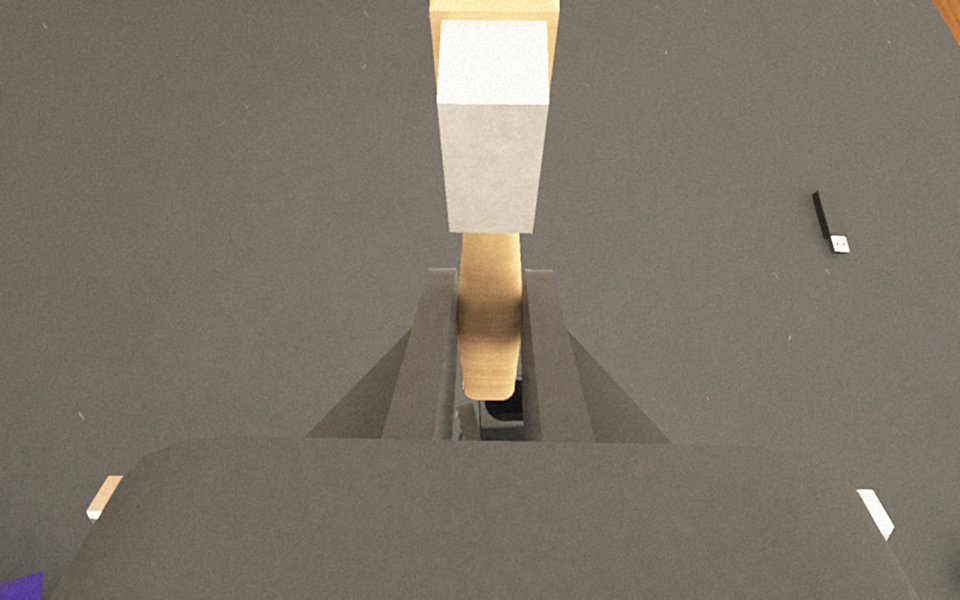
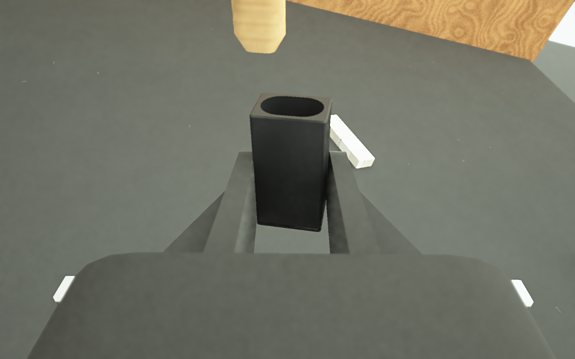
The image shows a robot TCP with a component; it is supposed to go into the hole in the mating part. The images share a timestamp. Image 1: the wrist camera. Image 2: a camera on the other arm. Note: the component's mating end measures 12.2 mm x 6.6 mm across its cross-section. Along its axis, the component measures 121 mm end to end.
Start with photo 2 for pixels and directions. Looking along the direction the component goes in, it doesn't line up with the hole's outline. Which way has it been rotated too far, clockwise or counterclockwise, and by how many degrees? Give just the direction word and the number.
clockwise 3
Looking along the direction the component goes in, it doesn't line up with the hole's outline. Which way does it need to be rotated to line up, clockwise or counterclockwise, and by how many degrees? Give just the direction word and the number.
counterclockwise 3
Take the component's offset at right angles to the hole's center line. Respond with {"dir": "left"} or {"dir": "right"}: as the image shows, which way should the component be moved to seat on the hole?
{"dir": "right"}
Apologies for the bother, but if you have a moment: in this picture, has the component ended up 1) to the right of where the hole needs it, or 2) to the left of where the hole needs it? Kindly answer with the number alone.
2
